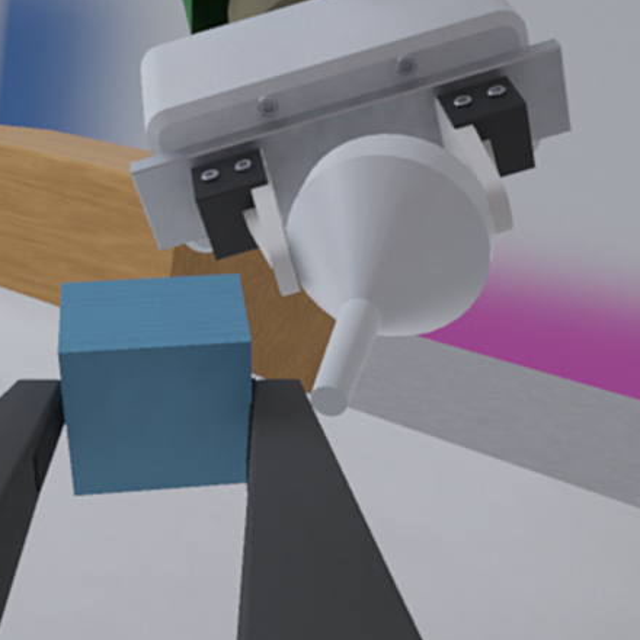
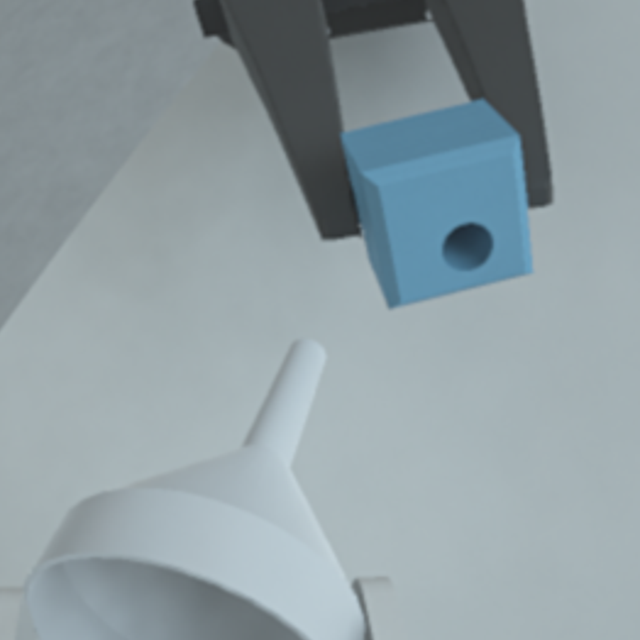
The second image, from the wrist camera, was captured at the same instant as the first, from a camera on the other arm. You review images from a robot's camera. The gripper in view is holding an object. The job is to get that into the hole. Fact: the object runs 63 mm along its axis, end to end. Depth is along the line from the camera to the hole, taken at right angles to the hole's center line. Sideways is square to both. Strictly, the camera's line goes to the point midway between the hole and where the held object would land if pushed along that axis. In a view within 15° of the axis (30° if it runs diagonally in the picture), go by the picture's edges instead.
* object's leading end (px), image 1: (328, 401)
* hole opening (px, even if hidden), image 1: (145, 360)
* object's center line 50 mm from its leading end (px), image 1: (383, 256)
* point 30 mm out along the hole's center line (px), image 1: (140, 265)
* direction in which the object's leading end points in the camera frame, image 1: [-0.25, 0.55, -0.80]
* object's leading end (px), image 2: (307, 353)
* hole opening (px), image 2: (467, 247)
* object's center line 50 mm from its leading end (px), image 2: (212, 584)
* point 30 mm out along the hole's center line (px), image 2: (528, 348)
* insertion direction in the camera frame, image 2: [-0.02, -0.59, 0.81]
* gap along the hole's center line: 1 mm
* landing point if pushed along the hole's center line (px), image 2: (306, 349)
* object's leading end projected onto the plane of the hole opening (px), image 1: (330, 406)

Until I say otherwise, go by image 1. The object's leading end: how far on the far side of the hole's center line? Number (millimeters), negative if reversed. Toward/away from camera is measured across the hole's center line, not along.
16

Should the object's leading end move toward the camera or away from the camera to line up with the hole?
toward

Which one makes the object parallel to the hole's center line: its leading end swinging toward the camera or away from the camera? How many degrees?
away, 2.6°

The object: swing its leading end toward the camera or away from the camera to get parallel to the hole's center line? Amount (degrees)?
away, 2.6°
